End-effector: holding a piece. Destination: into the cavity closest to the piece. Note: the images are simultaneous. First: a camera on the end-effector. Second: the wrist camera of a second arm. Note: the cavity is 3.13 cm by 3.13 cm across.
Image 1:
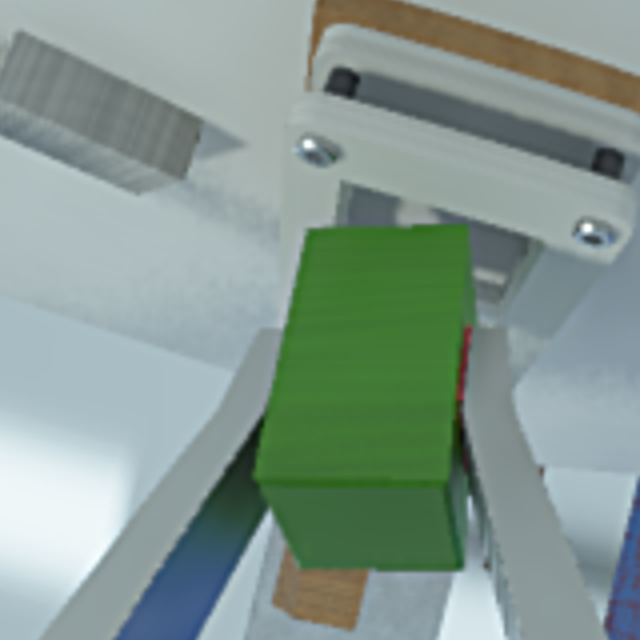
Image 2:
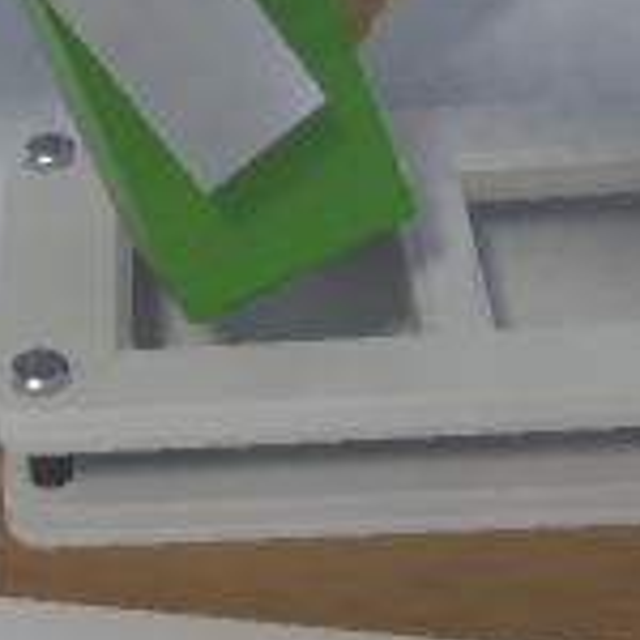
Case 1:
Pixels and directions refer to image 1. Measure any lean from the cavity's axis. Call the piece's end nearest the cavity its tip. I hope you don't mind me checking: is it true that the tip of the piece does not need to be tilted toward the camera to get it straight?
No

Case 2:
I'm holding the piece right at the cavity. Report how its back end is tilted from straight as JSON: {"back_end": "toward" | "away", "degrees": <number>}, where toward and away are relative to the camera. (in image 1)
{"back_end": "toward", "degrees": 18}

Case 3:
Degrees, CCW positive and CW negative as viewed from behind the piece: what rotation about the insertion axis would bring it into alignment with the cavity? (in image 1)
-17°

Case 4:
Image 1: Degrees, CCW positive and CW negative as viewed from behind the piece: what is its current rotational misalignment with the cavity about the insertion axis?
17°

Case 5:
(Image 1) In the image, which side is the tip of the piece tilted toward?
Left

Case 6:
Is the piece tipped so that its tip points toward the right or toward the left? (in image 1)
Its tip points toward the left.

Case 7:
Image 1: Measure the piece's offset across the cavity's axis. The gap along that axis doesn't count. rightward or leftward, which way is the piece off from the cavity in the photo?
leftward
